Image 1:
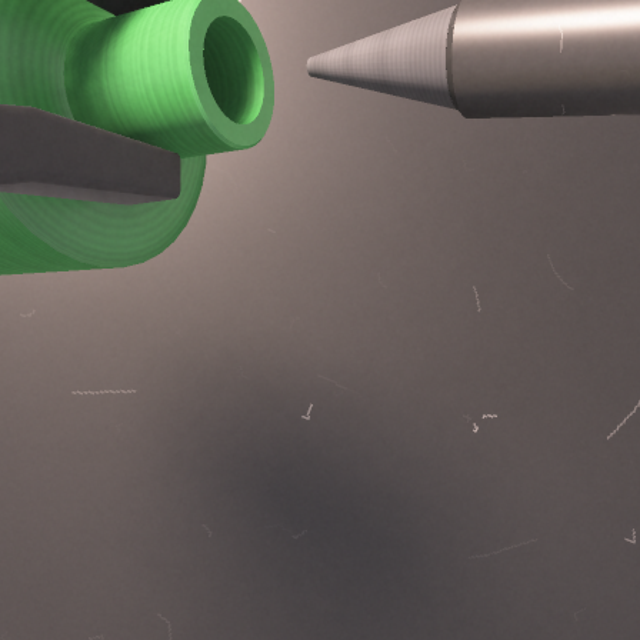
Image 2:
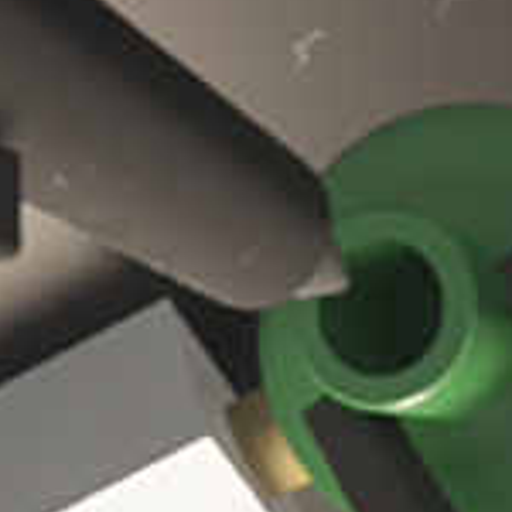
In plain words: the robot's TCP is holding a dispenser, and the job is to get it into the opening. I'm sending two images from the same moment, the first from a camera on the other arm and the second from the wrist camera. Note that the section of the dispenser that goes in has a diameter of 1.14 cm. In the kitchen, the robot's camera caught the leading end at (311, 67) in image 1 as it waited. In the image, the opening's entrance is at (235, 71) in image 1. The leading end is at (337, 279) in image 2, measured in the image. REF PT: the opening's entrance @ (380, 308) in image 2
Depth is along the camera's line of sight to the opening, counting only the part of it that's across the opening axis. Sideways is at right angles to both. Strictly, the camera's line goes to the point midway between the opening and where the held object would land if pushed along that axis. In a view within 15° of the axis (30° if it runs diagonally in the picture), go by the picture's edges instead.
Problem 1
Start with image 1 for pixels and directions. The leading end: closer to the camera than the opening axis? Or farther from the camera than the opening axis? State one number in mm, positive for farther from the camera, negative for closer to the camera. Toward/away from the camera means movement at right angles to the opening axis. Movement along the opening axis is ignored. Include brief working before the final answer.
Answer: Image 1: leading end at (311, 67), opening at (235, 71)
Image 2: leading end at (337, 279), opening at (380, 308)
Let g be the gap along the axis, d the offset away from image 1's camera, and s the offset downward in image 1
s ≈ 1.3 mm
In image 1 it looks 9.4 mm out along the axis: 0.84 g + 0.55 d = 9.4
In image 2 it looks 4.4 mm out along the axis: 0.38 g + 0.89 d - 0.26 s = 4.4
Solving: g = 10.7 mm, d = 0.8 mm
=> 0.8
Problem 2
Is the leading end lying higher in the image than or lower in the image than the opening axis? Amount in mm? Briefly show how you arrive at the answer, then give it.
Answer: Leading end at (311, 67), opening at (235, 71)
Gap along the axis ≈ 10.7 mm
Pushed straight in, it lands at (240, 81)
Its miss has a component of 10.8 px down in the image
Scale that way ≈ 8.13 px/mm
Offset = 10.8 / 8.13 = 1.3 mm
=> lower, 1.3 mm
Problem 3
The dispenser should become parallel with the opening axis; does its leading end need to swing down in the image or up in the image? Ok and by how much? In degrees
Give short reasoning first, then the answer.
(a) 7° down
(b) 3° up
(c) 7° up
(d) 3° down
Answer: Leading end at (311, 67)
30 mm back along its center line: (555, 52)
If it were straight, that would be at (555, 18)
The difference has a component of 34.1 px down in the image
At about 9.93 px/mm, that's 34.1 / 9.93 = 3.4 mm
Its rear end leans asin(3.4 / 30) = 7° that way, so its leading end points up in the image
=> a
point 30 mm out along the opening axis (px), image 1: (455, 25)
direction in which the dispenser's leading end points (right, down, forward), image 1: [-0.90, -0.11, 0.42]
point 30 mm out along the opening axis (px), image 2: (245, 272)
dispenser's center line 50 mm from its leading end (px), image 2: (85, 118)
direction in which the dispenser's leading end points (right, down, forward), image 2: [0.28, -0.01, 0.96]
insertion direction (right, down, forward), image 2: [0.35, -0.10, 0.93]
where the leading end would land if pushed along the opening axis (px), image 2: (380, 292)
